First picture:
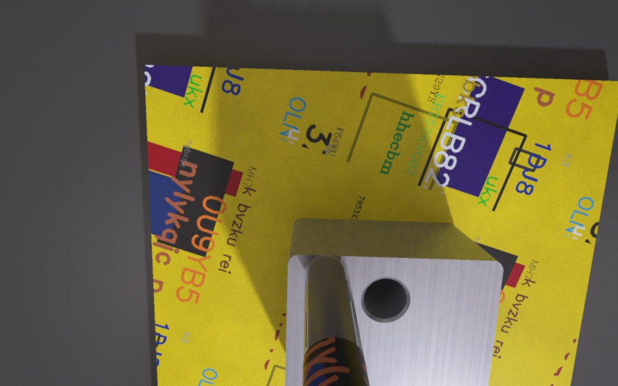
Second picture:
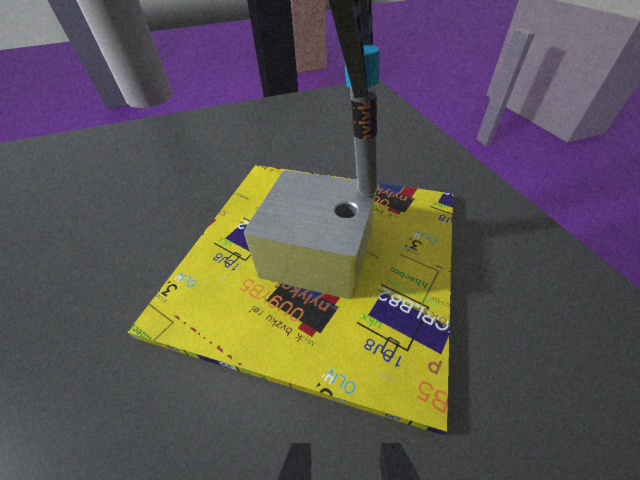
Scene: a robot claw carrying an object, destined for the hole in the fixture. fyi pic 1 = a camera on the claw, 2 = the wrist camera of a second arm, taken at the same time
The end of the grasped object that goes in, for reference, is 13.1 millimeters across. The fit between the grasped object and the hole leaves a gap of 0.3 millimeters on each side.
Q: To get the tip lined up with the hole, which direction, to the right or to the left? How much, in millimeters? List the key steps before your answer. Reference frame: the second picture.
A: Tip at [368, 190], hole at [346, 209]
Gap along the axis ≈ 2.1 mm
Pushed straight in, it lands at [367, 193]
Its miss has a component of 20.5 px to the right
Scale that way ≈ 1.59 px/mm
Offset = 20.5 / 1.59 = 12.9 mm
Answer: 12.9 mm left
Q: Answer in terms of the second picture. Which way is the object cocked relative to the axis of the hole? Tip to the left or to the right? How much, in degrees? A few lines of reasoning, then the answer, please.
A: Tip at [368, 190]
50 mm back along its center line: [364, 114]
If it were straight, that would be at [375, 114]
The difference has a component of 10.5 px to the left
At about 1.91 px/mm, that's 10.5 / 1.91 = 5.5 mm
Its back end leans asin(5.5 / 50) = 6° that way, so its tip points to the right
Answer: 6° right
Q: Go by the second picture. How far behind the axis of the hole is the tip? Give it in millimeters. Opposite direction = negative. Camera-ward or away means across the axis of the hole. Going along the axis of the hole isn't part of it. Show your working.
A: The second picture: tip at [368, 190], hole at [346, 209]
The first picture: tip at [326, 271], hole at [385, 300]
Let g be the gap along the axis, d the offset away from the second picture's camera, and s the offset to the right in the second picture
s ≈ 12.9 mm
In the second picture it looks 12.5 mm out along the axis: 0.75 g + 0.66 d - 0.03 s = 12.5
In the first picture it looks -13.5 mm across the axis (right is positive): -0.97 d + 0.24 s = -13.5
Solving: g = 2.1 mm, d = 17.1 mm
Answer: +17.1
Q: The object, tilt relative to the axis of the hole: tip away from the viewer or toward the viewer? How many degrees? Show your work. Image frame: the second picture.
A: Tip at [368, 190]
50 mm back along its center line: [364, 114]
If it were straight, that would be at [375, 114]
The difference has a component of 0.6 px away from the viewer
At about 0.87 px/mm, that's 0.6 / 0.87 = 0.7 mm
Its back end leans asin(0.7 / 50) = 1° that way, so its tip points toward the viewer
Answer: 1° toward
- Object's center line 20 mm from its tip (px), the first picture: [329, 309]
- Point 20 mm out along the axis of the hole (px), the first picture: [399, 334]
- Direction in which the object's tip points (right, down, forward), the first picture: [0.00, -0.30, 0.95]
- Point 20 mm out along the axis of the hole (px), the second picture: [346, 183]
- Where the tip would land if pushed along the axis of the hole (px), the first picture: [326, 268]
